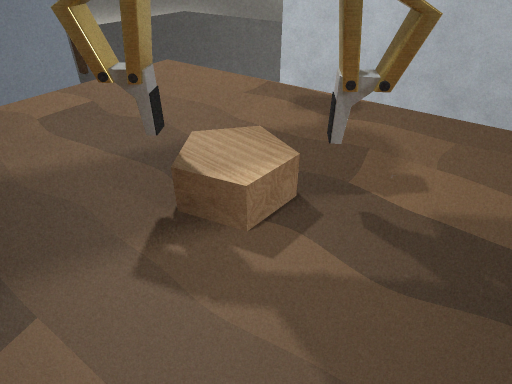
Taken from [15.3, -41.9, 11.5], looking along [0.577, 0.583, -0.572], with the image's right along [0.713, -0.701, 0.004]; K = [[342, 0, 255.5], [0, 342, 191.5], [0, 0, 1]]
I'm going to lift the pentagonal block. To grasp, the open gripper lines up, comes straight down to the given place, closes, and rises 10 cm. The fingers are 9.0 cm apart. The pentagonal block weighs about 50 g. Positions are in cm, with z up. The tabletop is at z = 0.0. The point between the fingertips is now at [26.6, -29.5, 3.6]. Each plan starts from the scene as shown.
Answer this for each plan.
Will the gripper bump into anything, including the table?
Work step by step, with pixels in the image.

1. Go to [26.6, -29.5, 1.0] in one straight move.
Path of the gripper's tip: [243, 134] to [243, 175]
Height above the table: 3.6 cm to 1.0 cm
Nothing is in the way.
Answer: No.

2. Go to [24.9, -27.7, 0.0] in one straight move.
Path of the gripper's tip: [243, 134] to [203, 188]
Height above the table: 3.6 cm to 0.0 cm
After 2.5 cm, a finger hits the pentagonal block at [299, 153].
Answer: Yes.

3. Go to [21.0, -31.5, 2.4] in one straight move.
Path of the gripper's tip: [243, 134] to [178, 214]
Height above the table: 3.6 cm to 2.4 cm
Nothing is in the way.
Answer: No.
